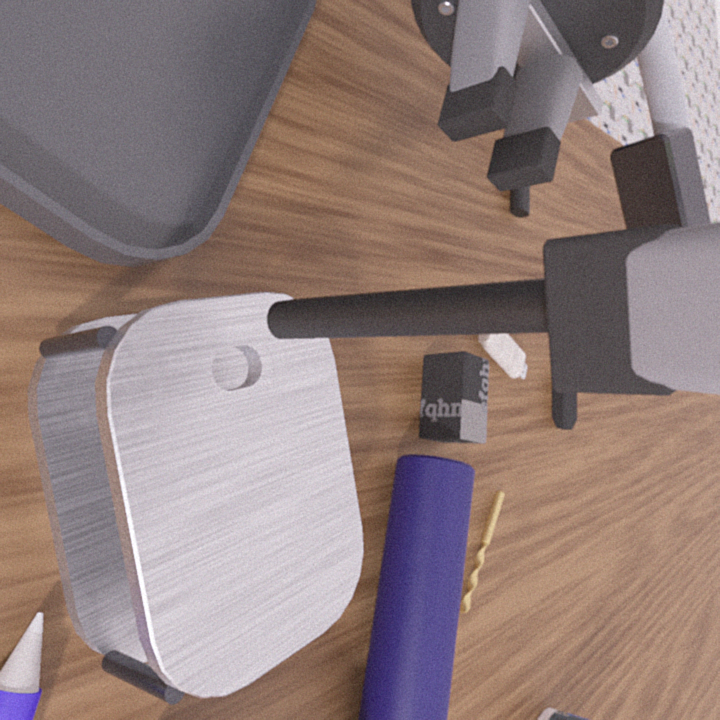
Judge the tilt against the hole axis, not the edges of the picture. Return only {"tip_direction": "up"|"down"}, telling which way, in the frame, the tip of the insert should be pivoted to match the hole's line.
{"tip_direction": "down"}
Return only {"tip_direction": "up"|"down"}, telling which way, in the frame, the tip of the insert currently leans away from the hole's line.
{"tip_direction": "up"}
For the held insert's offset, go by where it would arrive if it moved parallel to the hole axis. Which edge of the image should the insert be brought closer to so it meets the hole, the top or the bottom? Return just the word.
bottom
